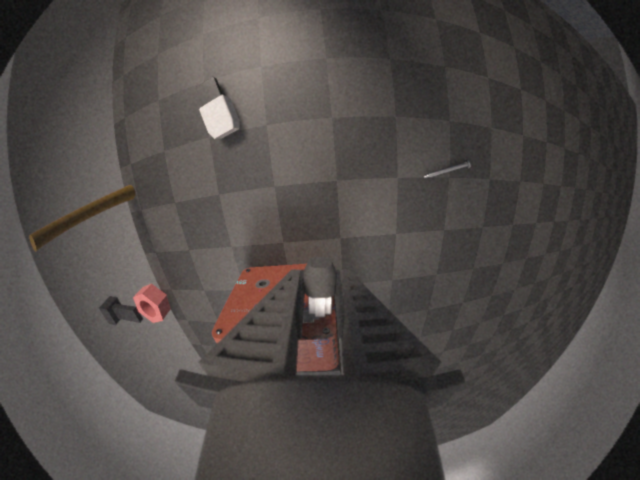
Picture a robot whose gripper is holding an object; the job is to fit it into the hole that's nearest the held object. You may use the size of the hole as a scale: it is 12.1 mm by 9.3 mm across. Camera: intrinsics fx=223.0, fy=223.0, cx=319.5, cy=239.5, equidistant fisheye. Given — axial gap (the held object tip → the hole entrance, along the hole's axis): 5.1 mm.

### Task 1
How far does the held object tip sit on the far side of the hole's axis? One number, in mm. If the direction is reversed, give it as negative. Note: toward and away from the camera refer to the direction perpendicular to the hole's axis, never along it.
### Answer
-2.3

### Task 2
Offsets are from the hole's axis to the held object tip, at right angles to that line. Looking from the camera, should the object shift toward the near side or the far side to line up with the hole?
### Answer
Far side

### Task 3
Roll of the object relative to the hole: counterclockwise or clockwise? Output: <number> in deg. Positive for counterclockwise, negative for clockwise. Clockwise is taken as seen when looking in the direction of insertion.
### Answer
0

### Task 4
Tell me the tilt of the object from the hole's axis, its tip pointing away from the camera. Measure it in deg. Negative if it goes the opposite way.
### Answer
3

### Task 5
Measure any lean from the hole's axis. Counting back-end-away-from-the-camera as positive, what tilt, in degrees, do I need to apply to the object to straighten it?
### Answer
3 degrees

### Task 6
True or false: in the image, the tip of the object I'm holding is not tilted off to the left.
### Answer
False

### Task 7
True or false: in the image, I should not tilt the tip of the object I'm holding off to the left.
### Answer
True

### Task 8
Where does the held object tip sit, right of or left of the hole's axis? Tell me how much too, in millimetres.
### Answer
right, 7.1 mm

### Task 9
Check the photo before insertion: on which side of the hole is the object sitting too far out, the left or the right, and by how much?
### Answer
The right, 7.1 mm

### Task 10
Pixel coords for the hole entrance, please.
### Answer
[308, 315]

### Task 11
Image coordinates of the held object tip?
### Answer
[319, 309]

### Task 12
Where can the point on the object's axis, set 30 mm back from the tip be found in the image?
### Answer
[319, 267]

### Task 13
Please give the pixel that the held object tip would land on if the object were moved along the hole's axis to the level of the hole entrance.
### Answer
[320, 315]

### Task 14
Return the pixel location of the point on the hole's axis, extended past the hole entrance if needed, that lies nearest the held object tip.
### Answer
[307, 308]

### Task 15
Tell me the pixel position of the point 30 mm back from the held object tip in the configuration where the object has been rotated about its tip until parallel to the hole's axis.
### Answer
[314, 265]
